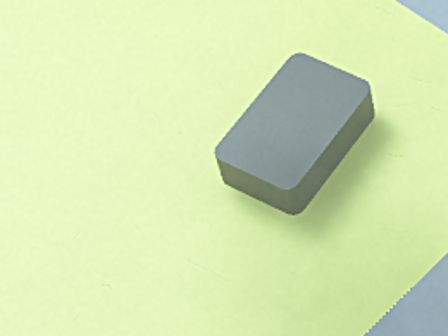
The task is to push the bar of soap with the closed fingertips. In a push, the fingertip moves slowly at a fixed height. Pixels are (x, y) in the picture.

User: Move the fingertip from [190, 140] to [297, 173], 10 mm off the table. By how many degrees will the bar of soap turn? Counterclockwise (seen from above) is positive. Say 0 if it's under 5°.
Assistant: 49
